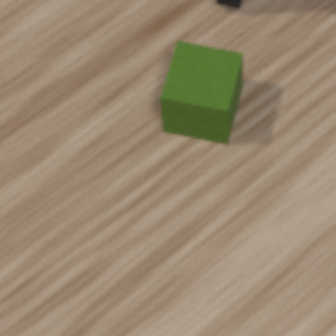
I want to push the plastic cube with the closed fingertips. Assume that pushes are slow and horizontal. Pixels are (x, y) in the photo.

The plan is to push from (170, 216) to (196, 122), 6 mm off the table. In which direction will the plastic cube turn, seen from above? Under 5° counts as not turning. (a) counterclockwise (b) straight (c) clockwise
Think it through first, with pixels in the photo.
In the photo, it goes mostly up.
The center of mass is at (202, 92). Projected to the push's height, it's at (202, 102).
The push's line passes through the center of mass.
Pushing up, through the center of mass, slides it with almost no turn.
Answer: b
